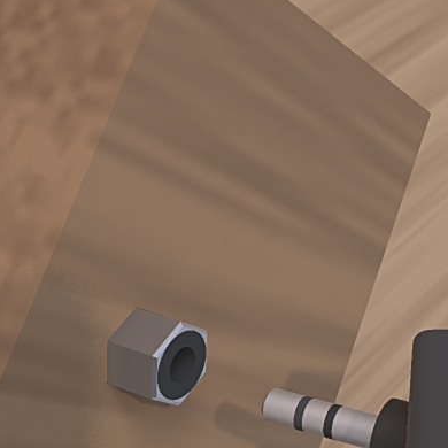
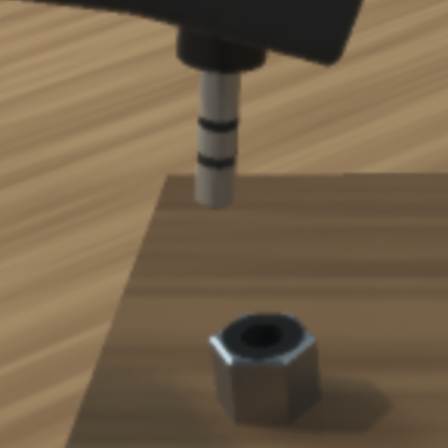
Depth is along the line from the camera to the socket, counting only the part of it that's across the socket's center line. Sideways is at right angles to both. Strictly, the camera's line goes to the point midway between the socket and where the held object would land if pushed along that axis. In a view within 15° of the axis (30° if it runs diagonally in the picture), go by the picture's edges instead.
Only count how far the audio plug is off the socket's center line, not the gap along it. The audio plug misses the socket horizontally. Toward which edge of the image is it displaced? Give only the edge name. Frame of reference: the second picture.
left
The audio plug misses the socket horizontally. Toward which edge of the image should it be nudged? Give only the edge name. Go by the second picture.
right
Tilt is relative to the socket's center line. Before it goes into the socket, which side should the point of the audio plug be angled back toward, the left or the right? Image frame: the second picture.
It should be angled back toward the right.
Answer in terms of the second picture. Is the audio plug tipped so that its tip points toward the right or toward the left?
Its tip points toward the left.
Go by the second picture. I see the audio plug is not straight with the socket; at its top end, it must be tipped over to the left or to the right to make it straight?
It must be tipped to the left.
